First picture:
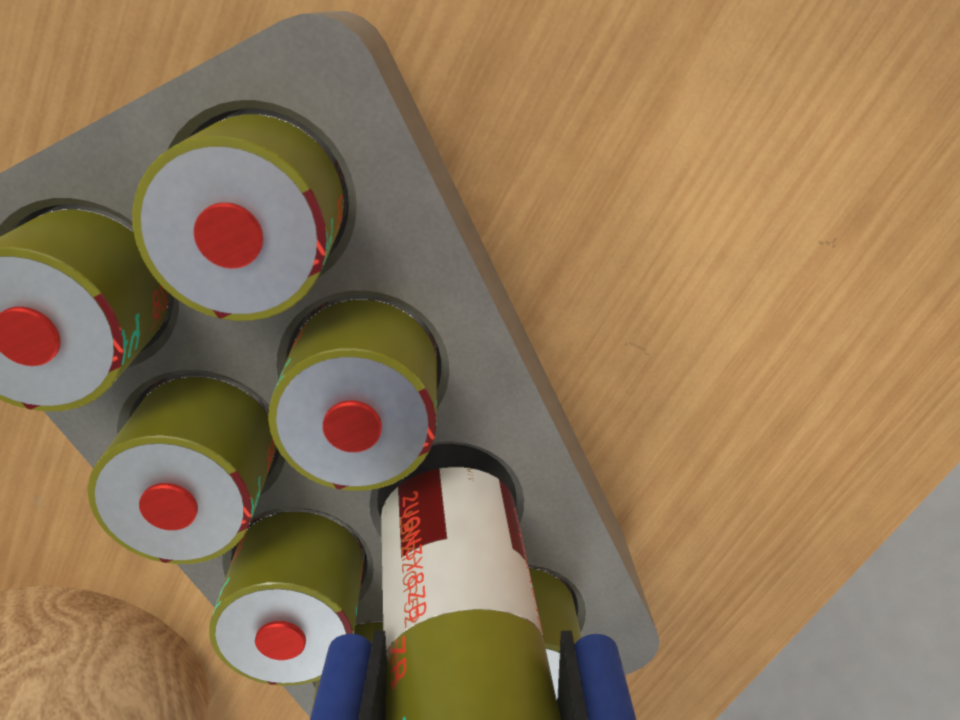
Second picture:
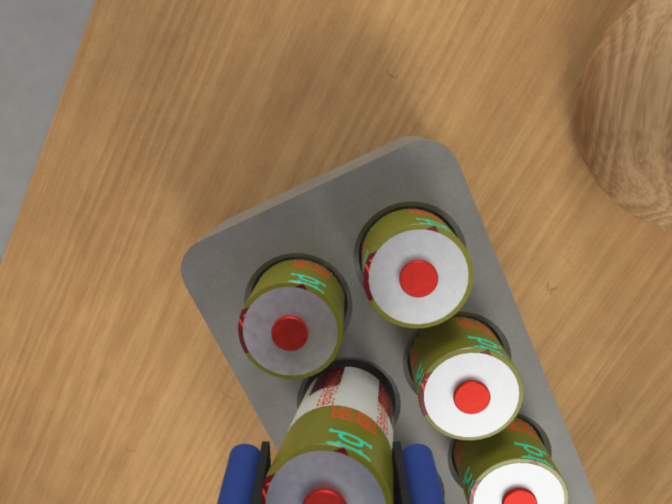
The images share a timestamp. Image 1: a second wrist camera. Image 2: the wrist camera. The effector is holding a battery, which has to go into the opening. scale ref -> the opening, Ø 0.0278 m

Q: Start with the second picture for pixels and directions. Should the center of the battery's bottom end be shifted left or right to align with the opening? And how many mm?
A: 0 mm
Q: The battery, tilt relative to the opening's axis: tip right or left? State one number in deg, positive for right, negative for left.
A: 4
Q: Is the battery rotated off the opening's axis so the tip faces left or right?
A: right
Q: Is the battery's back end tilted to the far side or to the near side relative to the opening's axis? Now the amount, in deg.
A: 11° to the near side
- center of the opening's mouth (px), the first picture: (447, 506)
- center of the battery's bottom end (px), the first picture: (448, 513)
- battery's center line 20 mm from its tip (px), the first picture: (459, 602)
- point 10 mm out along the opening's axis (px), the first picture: (447, 540)
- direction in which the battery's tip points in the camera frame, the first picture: [-0.12, -0.59, 0.80]
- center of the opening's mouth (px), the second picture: (348, 404)
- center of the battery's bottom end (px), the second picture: (347, 410)
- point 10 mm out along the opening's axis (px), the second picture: (348, 424)
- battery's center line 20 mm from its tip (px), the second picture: (340, 440)
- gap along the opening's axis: 2 mm
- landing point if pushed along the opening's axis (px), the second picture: (347, 405)
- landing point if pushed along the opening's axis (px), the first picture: (448, 505)
